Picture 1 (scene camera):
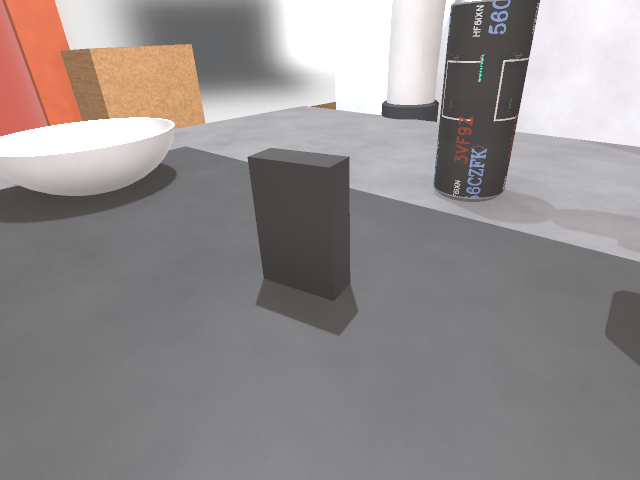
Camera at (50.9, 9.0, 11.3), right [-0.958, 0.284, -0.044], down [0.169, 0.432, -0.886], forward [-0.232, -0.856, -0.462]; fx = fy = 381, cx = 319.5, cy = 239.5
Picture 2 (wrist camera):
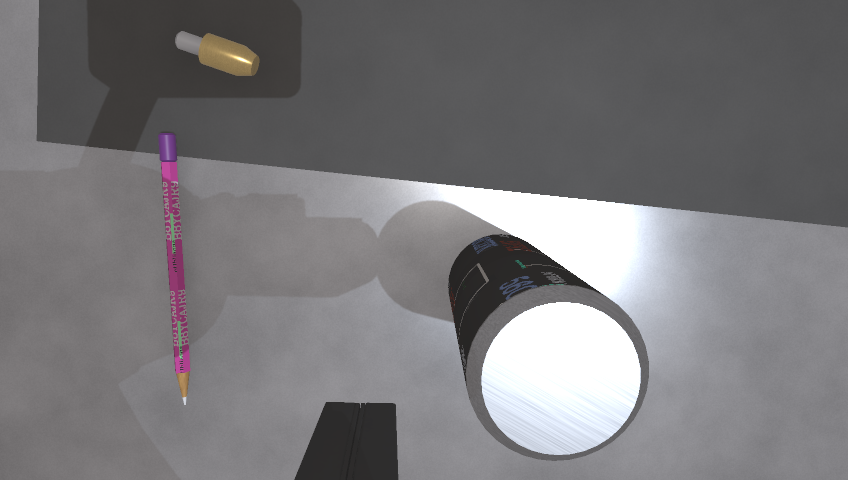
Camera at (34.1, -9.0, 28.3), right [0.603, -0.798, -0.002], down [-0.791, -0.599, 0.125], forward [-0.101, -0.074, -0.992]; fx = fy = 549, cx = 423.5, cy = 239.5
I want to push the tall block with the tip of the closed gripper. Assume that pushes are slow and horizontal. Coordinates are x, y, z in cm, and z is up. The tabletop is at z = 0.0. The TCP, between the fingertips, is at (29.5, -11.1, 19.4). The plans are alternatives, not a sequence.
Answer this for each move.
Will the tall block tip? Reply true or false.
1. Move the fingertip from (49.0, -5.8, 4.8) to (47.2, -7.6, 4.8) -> true
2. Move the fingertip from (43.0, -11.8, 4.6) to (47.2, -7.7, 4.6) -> true
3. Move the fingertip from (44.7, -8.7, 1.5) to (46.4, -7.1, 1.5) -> false
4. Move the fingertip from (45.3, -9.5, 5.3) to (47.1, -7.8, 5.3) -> true
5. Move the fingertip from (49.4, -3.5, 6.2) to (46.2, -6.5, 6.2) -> true
